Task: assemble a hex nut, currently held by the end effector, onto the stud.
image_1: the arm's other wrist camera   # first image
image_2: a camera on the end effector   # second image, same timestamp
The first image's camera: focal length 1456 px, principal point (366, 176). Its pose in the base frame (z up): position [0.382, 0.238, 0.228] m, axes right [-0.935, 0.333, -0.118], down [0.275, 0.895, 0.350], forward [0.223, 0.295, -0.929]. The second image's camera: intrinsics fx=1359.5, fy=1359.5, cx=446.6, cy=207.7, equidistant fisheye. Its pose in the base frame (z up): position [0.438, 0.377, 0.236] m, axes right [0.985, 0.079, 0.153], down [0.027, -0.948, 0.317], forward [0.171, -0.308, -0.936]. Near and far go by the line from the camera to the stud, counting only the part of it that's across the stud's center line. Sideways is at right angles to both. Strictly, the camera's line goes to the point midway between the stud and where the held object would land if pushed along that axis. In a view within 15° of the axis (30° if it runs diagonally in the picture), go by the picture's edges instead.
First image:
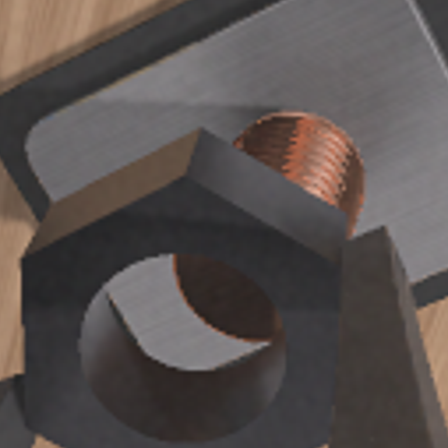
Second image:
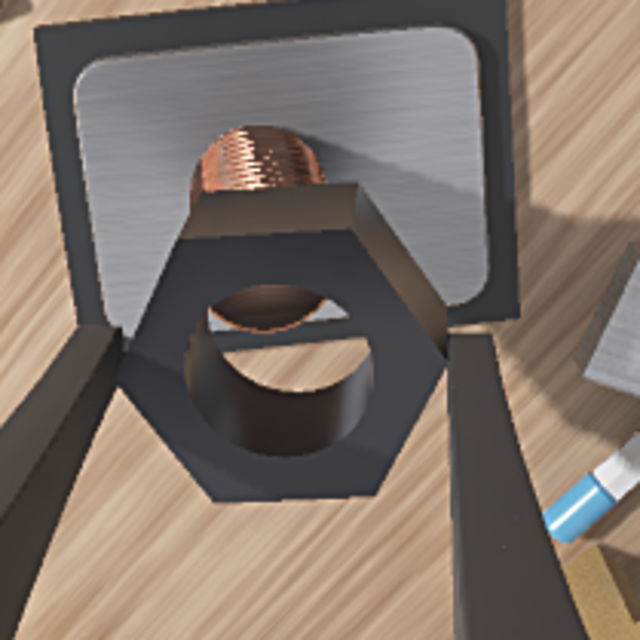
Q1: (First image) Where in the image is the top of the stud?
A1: (252, 271)
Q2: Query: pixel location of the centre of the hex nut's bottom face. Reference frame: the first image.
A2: (199, 286)
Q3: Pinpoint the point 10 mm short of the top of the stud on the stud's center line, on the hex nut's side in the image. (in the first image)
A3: (237, 301)
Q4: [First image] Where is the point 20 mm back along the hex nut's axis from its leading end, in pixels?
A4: (184, 349)
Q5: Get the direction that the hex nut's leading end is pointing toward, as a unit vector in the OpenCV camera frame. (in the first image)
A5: [-0.01, -0.31, 0.95]
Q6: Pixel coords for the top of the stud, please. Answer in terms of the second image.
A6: (263, 263)
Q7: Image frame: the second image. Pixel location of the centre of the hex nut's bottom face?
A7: (292, 313)
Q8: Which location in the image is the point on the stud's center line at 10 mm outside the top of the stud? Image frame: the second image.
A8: (265, 288)
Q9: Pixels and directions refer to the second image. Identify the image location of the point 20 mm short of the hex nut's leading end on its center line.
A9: (278, 372)
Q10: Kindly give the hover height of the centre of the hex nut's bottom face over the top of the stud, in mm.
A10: 10.2 mm
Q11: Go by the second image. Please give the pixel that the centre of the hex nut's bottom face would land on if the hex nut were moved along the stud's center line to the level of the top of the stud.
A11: (289, 287)
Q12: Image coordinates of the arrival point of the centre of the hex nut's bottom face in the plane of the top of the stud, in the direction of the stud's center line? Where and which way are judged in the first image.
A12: (216, 255)
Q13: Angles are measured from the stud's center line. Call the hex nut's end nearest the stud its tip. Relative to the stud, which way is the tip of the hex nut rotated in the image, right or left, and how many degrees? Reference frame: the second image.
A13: Right, 8 degrees
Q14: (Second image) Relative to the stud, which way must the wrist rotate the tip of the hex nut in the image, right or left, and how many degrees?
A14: Left, 8 degrees
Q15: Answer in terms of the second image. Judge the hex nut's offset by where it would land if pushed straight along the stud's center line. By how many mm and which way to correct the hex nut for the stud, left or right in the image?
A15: 3.5 mm left
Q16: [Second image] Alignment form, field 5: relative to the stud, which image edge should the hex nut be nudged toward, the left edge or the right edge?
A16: Left edge
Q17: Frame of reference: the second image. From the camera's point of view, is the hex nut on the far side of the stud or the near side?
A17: The far side
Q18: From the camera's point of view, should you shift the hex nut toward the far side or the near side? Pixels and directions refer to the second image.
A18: The near side
